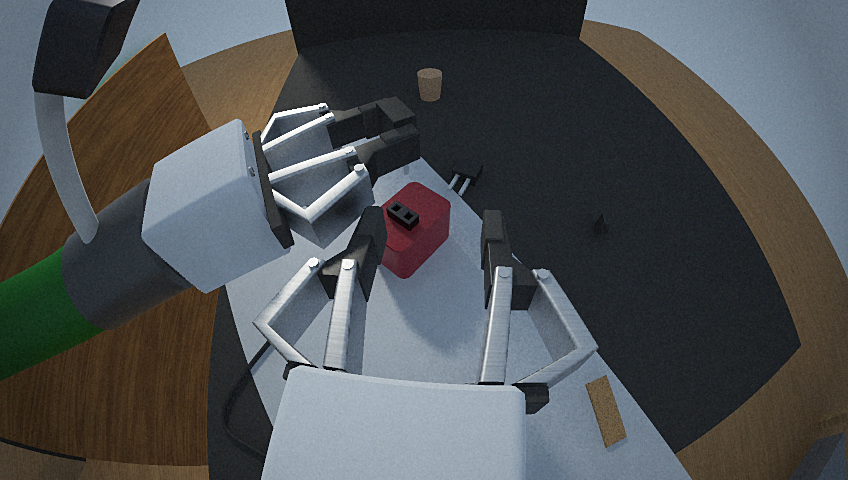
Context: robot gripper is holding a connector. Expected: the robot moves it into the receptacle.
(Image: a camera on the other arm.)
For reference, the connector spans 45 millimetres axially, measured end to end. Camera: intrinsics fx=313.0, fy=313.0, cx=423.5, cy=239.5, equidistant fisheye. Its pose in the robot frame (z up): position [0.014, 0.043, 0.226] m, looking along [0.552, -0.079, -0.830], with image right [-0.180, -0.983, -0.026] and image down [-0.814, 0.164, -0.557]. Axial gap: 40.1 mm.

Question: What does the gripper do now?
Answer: Roll the connector 20.7° anticlockwise, as seen from its top. Move the connector 3.0 mm to the left and 3.9 mm toward the viewer. Then guide it straight in.
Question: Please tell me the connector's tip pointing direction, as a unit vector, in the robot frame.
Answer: [-0.01, 0.00, -1.00]
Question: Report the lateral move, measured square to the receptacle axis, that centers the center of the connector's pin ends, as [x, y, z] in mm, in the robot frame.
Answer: [-3.7, 3.1, 0.0]
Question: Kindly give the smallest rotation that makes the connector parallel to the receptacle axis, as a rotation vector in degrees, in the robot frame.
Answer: [0, 0, 0]
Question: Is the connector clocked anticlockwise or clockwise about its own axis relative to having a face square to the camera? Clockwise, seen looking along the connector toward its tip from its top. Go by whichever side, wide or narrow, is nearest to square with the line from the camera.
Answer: Anticlockwise
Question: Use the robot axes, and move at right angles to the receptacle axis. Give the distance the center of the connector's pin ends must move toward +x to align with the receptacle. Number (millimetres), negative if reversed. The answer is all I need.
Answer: -3.7
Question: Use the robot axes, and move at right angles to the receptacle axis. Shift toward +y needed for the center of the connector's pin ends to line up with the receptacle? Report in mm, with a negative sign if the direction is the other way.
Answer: 3.1
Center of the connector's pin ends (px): (401, 167)
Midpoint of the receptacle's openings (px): (402, 211)
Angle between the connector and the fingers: 90.0°
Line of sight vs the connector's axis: 47.9°
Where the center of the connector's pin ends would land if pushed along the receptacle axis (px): (405, 207)
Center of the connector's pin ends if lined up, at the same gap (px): (397, 171)
